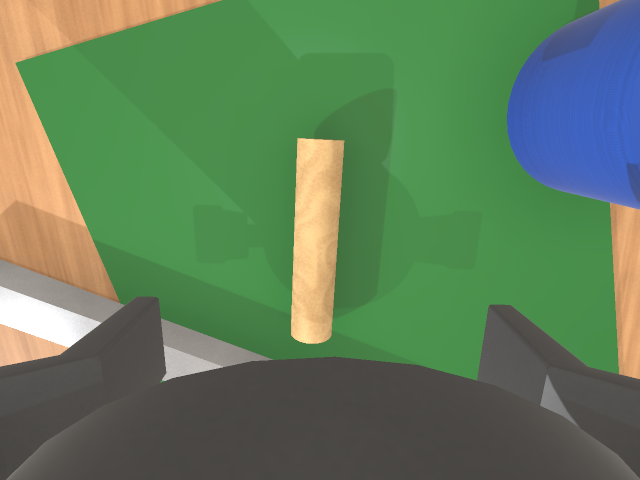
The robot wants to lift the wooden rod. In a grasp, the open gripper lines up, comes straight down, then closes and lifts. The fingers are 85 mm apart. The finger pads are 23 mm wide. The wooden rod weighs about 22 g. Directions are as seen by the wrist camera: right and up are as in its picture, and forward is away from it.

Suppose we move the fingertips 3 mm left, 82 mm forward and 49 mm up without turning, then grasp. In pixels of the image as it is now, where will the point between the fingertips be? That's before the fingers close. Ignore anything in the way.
(315, 194)

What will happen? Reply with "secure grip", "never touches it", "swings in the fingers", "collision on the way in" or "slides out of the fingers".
secure grip

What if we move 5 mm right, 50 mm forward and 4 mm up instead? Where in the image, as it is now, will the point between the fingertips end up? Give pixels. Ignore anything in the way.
(334, 296)

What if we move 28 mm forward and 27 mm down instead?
(322, 397)

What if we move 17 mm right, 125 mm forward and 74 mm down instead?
(349, 409)
